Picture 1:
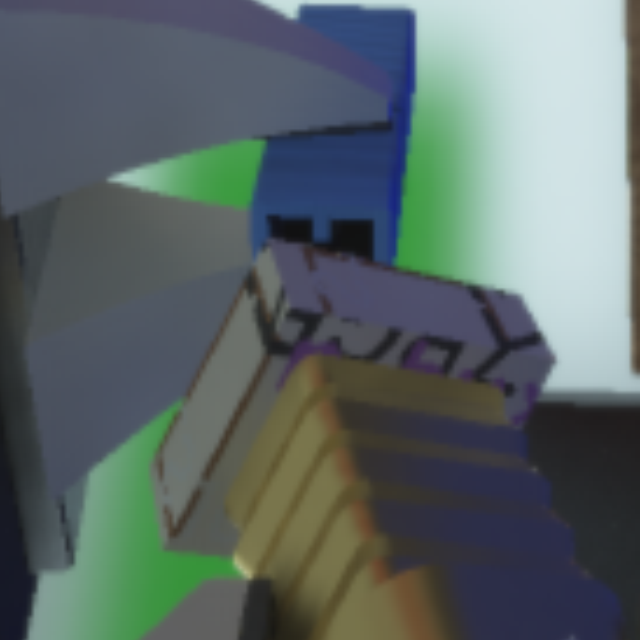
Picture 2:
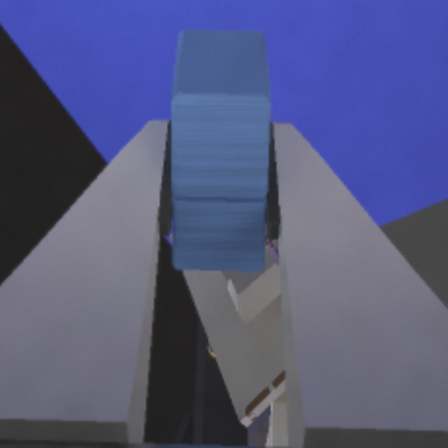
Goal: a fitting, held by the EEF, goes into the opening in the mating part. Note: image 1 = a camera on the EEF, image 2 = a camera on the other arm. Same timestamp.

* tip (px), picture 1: (309, 282)
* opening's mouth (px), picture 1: (321, 256)
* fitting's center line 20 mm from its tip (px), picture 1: (359, 424)
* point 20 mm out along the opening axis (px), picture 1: (292, 420)
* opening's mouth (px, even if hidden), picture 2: (219, 220)
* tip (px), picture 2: (244, 254)
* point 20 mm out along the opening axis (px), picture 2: (217, 302)
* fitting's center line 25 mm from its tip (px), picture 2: (260, 286)
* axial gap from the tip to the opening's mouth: 7.7 mm
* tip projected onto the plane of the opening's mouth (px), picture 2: (245, 221)
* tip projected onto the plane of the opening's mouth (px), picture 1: (319, 224)
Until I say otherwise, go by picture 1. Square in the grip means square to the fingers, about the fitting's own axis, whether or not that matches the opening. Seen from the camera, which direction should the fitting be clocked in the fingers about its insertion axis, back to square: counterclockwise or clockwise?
counterclockwise
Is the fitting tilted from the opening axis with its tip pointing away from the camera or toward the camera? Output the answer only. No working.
away
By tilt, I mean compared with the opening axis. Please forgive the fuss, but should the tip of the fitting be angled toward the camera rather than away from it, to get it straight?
Yes
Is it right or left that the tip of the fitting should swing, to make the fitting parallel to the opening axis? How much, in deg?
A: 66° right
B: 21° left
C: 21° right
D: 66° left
C
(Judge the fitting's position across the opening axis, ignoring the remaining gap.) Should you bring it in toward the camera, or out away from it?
Out away from it
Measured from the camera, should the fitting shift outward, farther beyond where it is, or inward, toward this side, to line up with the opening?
Outward
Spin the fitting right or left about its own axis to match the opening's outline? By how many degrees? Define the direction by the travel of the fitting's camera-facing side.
left, 29°
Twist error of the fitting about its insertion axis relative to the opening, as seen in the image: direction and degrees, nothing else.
clockwise 29°
